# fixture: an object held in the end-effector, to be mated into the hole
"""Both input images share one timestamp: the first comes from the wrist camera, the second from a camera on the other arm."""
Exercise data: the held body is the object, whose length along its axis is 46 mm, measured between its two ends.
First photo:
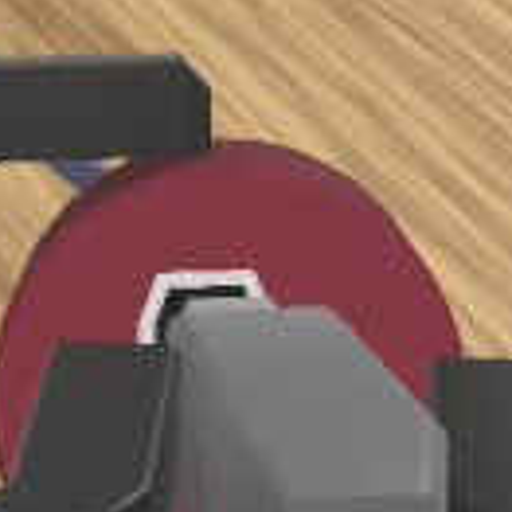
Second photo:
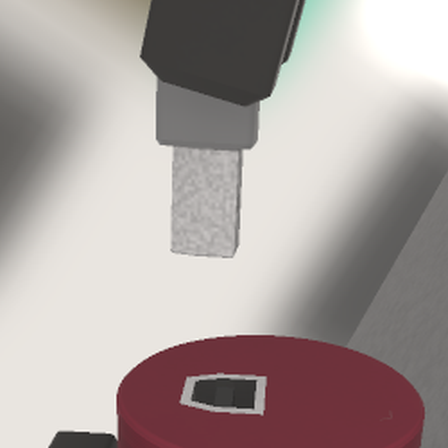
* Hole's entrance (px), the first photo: [207, 334]
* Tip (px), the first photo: [228, 348]
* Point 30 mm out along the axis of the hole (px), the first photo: [213, 438]
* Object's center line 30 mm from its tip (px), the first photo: [302, 470]
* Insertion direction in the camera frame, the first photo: [-0.05, -0.14, 0.99]
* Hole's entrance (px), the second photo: [224, 392]
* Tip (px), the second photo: [205, 250]
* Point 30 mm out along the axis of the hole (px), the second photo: [232, 145]
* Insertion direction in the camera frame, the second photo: [-0.05, 0.92, 0.39]
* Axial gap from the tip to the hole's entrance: 17.5 mm
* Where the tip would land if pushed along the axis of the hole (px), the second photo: [201, 386]
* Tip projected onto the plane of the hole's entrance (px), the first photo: [223, 297]

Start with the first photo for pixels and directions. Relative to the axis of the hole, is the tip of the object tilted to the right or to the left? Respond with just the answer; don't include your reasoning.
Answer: Left

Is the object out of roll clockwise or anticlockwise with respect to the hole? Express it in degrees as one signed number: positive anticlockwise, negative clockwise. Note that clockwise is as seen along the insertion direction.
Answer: -1

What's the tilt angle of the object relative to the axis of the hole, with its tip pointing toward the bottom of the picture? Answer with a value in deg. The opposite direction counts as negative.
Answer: 0

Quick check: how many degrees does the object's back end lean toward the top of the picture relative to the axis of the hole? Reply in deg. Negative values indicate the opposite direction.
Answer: 0

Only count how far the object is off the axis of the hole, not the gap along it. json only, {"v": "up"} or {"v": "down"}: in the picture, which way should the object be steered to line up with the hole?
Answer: {"v": "down"}

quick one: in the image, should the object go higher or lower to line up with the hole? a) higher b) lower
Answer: b

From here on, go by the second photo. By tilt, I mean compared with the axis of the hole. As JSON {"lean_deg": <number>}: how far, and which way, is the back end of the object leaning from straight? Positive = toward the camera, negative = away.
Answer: {"lean_deg": -6}

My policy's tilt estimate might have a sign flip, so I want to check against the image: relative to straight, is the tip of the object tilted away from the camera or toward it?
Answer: The tip is tilted toward the camera.

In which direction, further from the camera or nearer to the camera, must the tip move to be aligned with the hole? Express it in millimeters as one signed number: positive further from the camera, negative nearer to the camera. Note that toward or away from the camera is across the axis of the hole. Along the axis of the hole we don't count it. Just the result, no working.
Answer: -1.5

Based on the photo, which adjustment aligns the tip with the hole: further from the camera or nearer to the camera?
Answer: Nearer

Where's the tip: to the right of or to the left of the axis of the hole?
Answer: Left
